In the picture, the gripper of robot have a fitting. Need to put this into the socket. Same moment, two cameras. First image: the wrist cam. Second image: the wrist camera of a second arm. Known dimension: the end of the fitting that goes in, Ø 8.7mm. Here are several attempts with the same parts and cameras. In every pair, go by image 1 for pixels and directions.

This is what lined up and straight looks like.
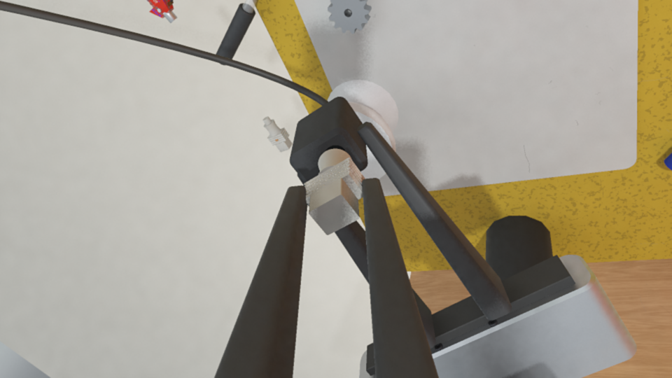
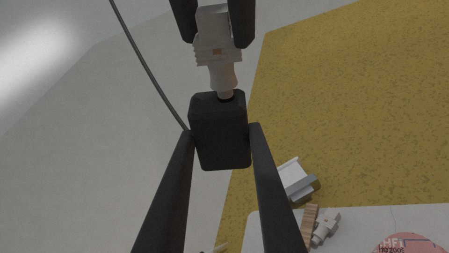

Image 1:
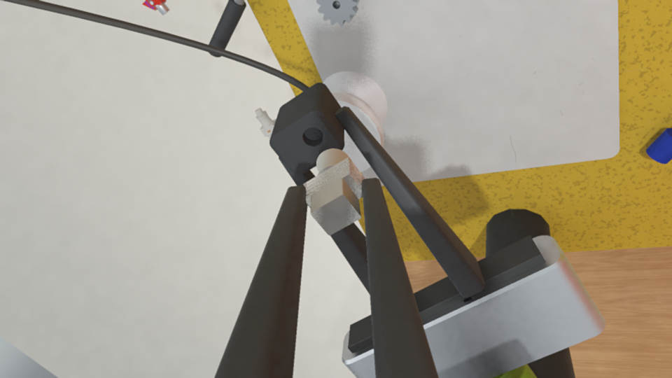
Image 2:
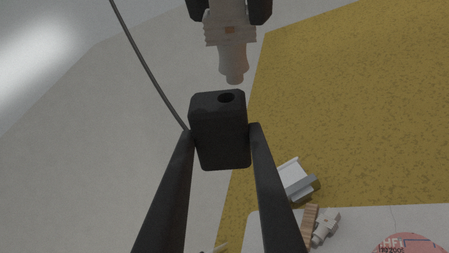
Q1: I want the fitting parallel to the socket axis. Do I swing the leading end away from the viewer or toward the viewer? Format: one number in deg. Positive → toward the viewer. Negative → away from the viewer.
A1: 0.4

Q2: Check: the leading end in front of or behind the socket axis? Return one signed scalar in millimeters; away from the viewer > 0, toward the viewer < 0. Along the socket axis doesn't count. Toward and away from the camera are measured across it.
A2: 2

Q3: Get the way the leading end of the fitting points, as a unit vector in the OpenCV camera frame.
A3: [-0.03, -0.53, 0.85]

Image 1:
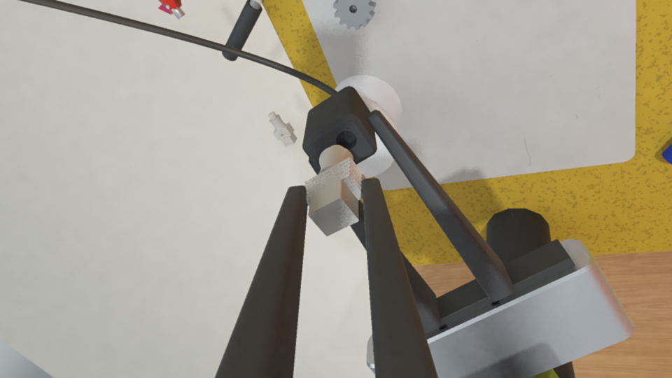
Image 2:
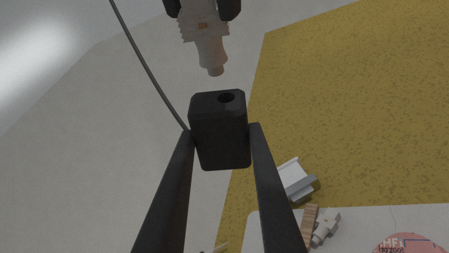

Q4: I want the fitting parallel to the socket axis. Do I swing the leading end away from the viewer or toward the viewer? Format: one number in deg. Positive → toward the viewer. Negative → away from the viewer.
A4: -3.9

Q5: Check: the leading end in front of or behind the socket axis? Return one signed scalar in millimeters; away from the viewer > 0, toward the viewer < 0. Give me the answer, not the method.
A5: -1

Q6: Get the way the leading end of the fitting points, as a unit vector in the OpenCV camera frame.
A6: [0.03, -0.58, 0.81]

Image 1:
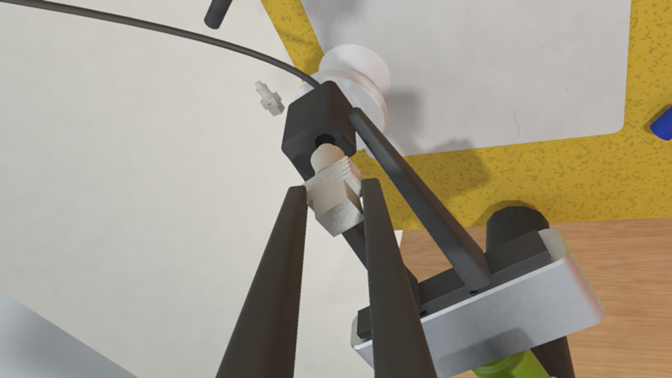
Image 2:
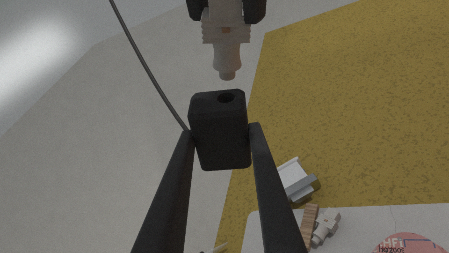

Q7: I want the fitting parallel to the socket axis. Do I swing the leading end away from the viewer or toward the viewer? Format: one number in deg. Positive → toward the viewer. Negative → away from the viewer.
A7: 1.0

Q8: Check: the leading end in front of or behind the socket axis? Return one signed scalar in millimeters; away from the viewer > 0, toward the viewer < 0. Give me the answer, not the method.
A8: -3

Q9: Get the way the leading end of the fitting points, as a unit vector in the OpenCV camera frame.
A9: [-0.13, -0.60, 0.79]

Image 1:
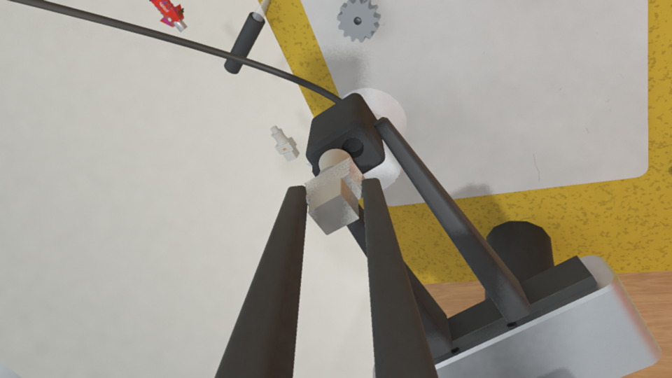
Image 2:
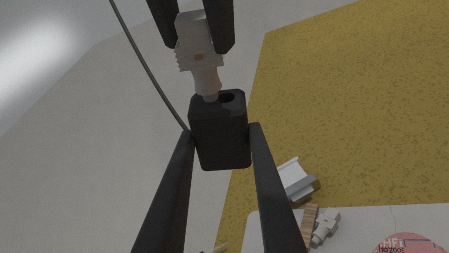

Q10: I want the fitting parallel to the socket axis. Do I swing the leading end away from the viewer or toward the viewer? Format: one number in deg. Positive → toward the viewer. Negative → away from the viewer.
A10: -2.2

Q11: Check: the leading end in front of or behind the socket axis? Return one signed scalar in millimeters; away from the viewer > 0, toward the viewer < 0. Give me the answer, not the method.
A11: 4

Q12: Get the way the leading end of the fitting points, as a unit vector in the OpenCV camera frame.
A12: [0.02, -0.52, 0.85]

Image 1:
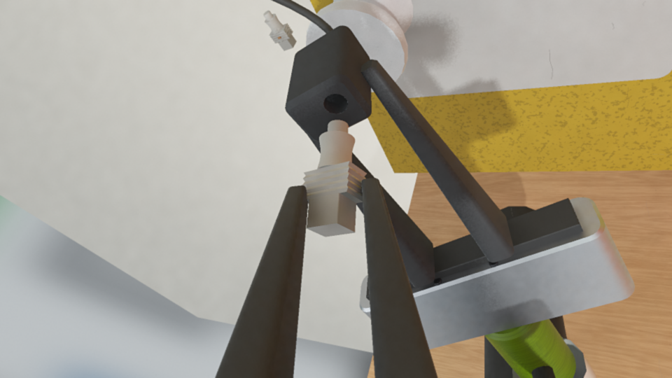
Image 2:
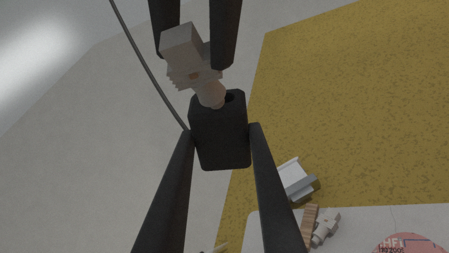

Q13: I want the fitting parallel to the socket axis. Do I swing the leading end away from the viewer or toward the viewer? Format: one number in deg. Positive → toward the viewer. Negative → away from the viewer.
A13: -20.3

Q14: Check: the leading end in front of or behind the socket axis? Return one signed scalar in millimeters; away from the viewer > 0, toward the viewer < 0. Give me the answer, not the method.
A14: 9

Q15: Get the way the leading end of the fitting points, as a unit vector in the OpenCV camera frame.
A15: [0.06, -0.92, 0.38]
